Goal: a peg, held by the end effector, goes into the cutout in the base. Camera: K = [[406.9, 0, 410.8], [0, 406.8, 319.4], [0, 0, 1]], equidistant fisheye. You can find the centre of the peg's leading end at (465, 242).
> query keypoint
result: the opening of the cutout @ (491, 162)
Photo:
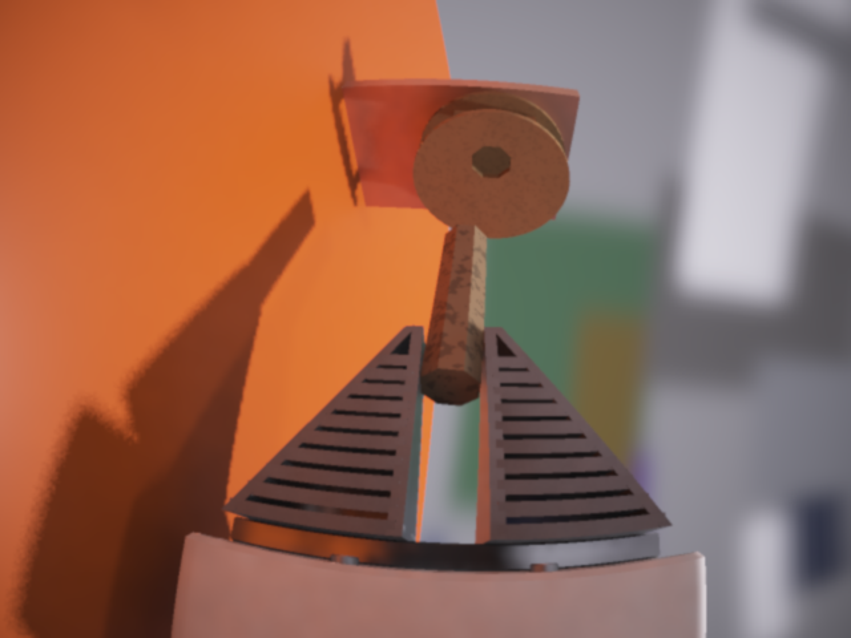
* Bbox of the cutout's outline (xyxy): [471, 146, 510, 178]
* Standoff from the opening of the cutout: 39.2 mm
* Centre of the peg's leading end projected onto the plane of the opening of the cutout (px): (472, 177)
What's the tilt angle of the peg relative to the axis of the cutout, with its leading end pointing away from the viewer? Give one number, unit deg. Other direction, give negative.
+12
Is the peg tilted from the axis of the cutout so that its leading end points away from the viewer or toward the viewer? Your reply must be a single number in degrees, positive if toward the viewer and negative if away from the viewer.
-12
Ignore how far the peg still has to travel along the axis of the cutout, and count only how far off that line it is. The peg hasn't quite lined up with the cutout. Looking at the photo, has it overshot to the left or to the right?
It has overshot to the left.
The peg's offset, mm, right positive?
-7.3 mm
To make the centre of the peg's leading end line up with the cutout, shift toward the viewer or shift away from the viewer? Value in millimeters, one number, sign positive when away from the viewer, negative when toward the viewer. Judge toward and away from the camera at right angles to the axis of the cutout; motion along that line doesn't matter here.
-8.5
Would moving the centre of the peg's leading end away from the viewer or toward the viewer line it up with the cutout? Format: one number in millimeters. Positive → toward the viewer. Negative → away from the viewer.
+8.5
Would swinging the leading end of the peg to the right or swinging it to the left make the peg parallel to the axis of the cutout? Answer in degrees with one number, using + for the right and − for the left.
+1
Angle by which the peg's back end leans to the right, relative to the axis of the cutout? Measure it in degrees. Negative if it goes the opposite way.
+1
